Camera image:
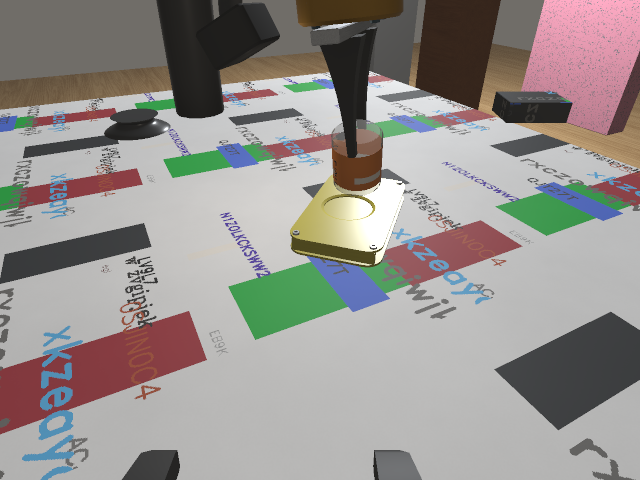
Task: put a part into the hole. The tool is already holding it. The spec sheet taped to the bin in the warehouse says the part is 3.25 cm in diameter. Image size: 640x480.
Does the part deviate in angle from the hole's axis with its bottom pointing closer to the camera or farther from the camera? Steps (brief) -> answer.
If it were straight, the part would be seen about 64° from end-on
It's seen about 52° from end-on
Its upper end leans 64 - 52 = 12° closer to the camera, so its bottom points farther from the camera
Answer: farther

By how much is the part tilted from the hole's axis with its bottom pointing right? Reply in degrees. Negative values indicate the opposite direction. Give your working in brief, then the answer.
Bottom at x=357, y=183
30 mm back along its center line: x=357, y=145
If it were straight, that would be at x=359, y=141
The difference has a component of 2.1 px left
At about 1.55 px/mm, that's 2.1 / 1.55 = 1.4 mm
Its upper end leans asin(1.4 / 30) = 3° that way, so its bottom points right
Answer: 3

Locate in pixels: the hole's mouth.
x=348, y=206

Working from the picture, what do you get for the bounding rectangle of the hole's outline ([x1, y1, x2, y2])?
[323, 195, 372, 218]

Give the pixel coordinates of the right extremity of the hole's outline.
x=372, y=207

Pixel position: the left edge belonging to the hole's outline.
x=323, y=205

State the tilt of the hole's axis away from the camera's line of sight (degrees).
61°

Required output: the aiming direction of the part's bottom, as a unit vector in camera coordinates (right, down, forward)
[0.06, 0.69, 0.72]

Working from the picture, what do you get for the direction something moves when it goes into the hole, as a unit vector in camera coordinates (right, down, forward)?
[0.00, 0.83, 0.56]

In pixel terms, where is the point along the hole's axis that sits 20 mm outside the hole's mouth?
x=349, y=181

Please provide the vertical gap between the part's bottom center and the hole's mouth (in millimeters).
19.1 mm
